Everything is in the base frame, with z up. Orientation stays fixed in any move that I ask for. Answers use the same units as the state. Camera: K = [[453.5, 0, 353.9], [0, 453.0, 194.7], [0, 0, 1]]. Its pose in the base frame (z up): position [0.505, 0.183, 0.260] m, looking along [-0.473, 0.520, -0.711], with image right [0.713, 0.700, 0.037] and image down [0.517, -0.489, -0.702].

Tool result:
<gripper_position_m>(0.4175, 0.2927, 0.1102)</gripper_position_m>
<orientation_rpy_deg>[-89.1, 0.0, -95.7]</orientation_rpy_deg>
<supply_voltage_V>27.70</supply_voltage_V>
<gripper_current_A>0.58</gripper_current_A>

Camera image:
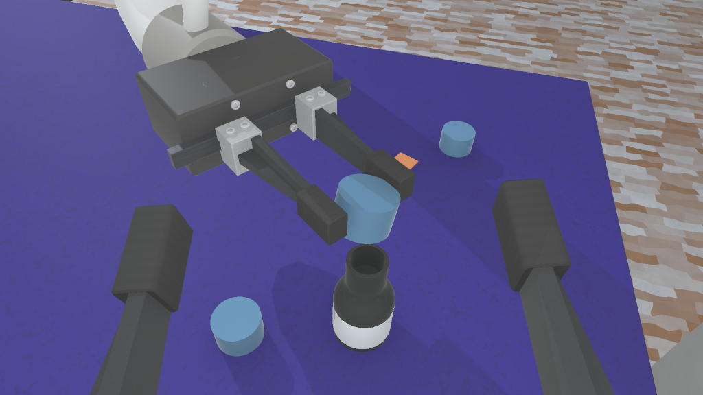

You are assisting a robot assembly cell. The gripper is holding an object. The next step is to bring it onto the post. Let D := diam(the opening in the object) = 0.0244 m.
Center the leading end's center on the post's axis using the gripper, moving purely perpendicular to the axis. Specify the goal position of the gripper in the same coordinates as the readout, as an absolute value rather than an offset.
(0.4210, 0.2964, 0.1102)

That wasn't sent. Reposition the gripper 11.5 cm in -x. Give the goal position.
(0.3025, 0.2927, 0.1102)
